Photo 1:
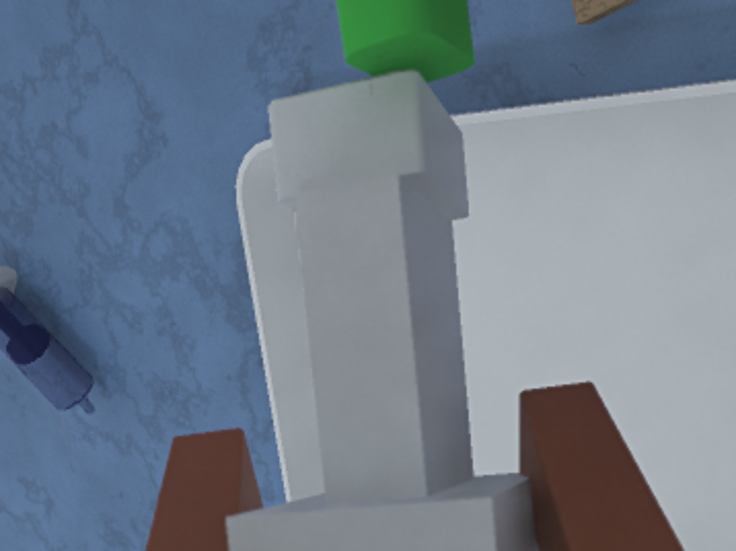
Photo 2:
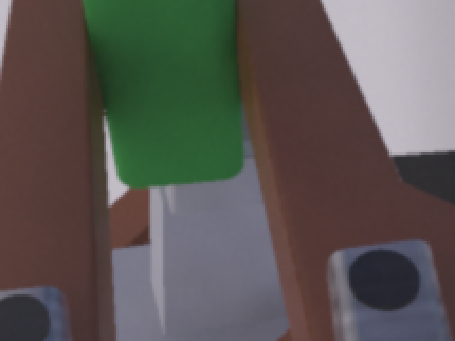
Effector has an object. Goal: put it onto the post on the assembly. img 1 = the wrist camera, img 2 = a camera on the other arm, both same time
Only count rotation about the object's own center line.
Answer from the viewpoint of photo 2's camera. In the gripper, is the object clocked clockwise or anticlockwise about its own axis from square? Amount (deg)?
16° clockwise

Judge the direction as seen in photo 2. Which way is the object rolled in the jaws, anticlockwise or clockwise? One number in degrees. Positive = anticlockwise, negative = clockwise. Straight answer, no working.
-16

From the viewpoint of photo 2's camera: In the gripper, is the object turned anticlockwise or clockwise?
clockwise

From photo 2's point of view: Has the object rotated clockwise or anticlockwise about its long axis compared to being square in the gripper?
clockwise
